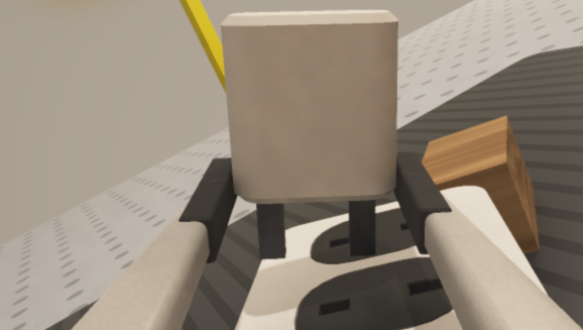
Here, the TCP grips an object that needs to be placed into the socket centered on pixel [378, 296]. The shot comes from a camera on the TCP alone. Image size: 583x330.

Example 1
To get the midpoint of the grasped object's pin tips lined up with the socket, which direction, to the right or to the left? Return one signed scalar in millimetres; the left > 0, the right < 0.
-11.2
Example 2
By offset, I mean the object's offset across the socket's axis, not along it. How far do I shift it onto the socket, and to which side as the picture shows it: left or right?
11.2 mm to the right
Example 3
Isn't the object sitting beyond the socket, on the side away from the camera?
Yes
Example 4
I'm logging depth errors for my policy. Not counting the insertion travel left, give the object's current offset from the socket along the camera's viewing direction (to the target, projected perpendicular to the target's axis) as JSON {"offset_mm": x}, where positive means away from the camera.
{"offset_mm": 11.3}
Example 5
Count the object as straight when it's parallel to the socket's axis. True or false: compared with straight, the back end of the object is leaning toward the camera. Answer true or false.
true
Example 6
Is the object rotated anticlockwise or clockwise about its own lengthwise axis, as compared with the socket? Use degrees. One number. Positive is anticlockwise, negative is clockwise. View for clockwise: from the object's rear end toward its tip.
+5
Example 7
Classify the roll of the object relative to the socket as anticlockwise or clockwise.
Anticlockwise
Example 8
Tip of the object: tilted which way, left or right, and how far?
14° to the left
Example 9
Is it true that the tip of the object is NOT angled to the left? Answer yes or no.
no
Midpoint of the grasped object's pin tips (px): [317, 254]
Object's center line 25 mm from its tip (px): [314, 157]
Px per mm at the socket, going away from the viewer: 2.0
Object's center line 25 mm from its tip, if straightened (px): [288, 161]
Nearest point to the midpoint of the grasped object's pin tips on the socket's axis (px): [368, 259]
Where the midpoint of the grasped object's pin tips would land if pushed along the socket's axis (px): [328, 289]
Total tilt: 15 degrees
